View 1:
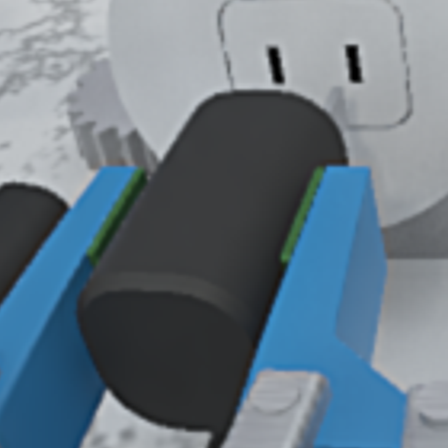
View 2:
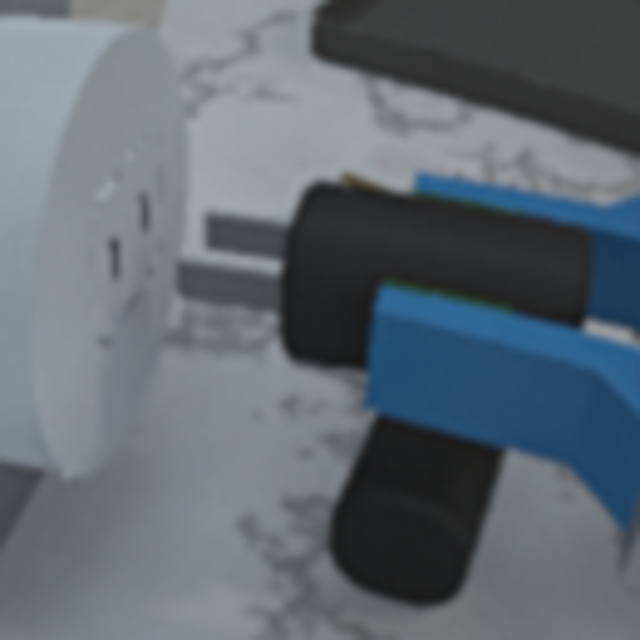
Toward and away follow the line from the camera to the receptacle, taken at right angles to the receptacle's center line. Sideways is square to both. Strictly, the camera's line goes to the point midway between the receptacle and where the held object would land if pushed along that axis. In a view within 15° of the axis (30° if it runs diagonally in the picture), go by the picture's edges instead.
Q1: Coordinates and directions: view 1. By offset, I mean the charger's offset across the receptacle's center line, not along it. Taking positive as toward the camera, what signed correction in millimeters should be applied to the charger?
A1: +1.3 mm
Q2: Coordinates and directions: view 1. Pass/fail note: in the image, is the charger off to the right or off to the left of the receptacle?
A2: Off to the right
